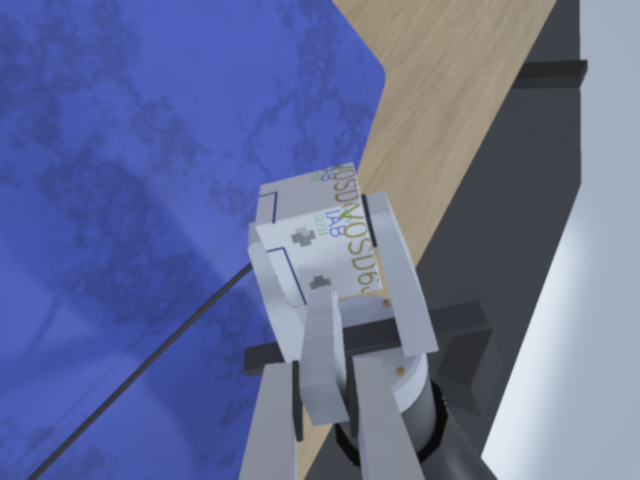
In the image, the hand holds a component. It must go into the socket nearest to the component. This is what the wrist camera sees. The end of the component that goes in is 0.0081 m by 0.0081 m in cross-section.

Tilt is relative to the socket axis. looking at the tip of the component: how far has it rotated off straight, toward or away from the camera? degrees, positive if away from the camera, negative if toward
+6.3°
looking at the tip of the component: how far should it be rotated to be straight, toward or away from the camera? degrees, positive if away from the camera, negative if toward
-6.3°
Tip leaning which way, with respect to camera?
Away from the camera.
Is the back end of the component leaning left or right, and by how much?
Left, 2.4°
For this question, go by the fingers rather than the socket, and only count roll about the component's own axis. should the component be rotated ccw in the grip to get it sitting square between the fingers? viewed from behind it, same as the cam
no
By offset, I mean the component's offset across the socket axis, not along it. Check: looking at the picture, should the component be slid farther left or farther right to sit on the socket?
Farther left
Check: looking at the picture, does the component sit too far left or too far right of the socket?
Too far right
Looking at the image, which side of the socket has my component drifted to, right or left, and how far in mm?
Right, 1.7 mm
